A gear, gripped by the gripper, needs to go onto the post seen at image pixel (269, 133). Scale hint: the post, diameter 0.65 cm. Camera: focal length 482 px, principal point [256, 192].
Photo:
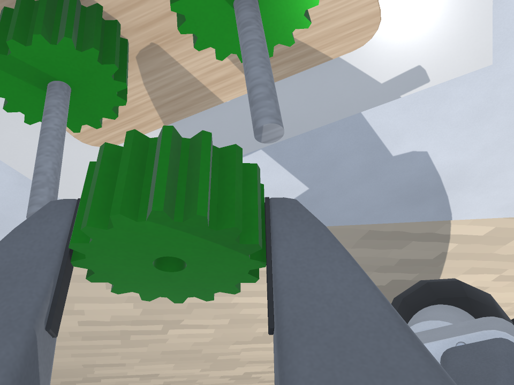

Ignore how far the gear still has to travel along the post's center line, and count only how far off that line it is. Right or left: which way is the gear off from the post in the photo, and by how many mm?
Left, 21.1 mm

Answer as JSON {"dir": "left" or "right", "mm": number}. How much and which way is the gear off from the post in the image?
{"dir": "left", "mm": 21.1}

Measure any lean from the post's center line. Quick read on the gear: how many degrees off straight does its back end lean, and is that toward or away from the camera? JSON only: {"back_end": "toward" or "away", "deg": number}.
{"back_end": "toward", "deg": 3}

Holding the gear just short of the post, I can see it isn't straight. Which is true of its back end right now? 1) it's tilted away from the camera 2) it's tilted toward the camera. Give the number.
2

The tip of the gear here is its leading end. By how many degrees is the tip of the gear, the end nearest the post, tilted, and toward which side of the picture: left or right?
6° to the right

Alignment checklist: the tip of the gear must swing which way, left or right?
left

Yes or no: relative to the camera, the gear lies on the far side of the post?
Yes
